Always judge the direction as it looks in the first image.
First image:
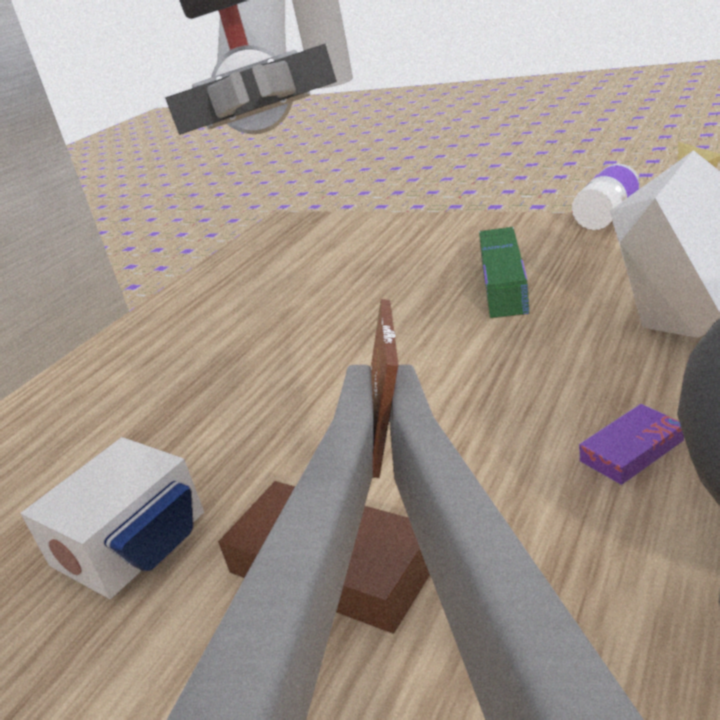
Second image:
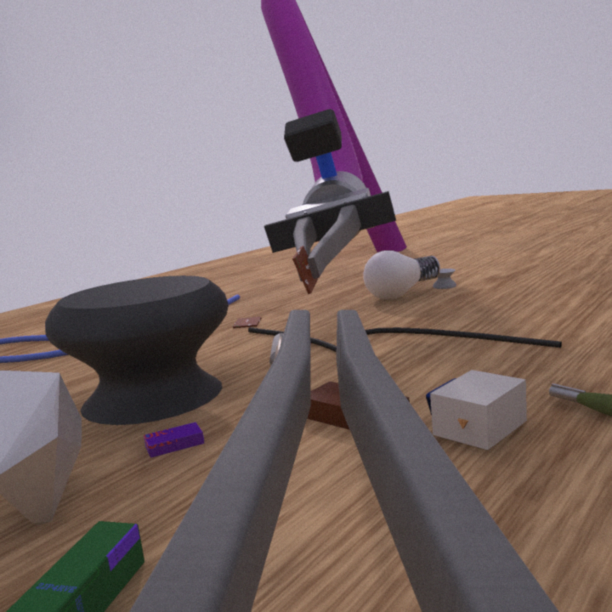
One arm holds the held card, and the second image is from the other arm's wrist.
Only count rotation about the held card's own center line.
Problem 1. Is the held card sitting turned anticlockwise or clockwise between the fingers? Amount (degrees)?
7° clockwise
